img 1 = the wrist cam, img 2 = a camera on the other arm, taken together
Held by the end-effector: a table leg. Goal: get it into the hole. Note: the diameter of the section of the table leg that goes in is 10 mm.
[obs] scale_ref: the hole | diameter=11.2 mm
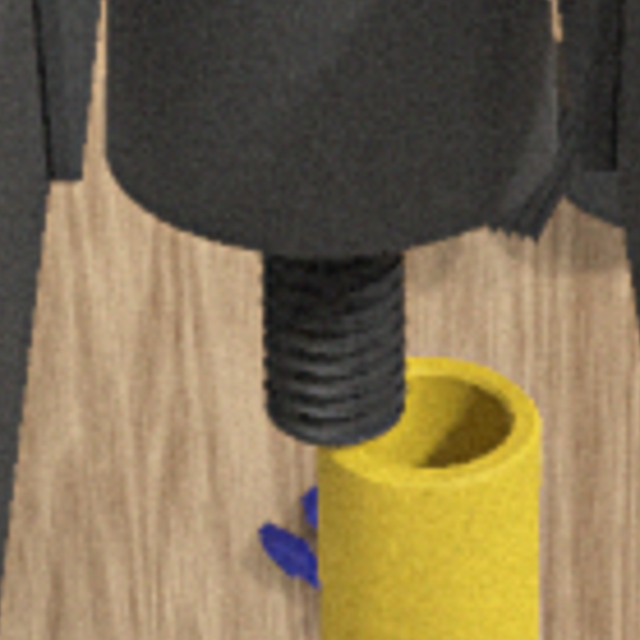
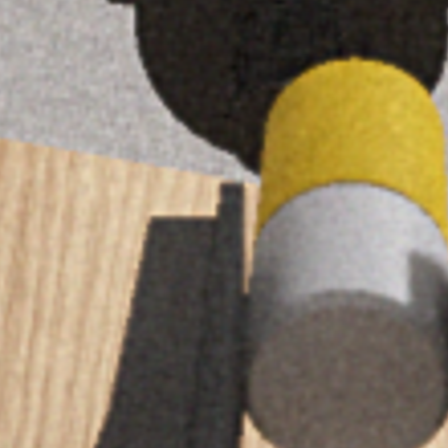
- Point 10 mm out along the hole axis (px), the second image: (357, 88)
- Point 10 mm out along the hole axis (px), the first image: (426, 283)
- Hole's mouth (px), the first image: (427, 415)
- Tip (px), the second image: (282, 135)
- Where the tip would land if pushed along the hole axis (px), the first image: (335, 416)
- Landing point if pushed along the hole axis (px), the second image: (281, 139)
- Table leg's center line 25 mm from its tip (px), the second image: (294, 9)
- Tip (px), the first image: (335, 406)
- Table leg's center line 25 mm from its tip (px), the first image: (329, 72)
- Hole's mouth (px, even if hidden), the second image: (355, 139)
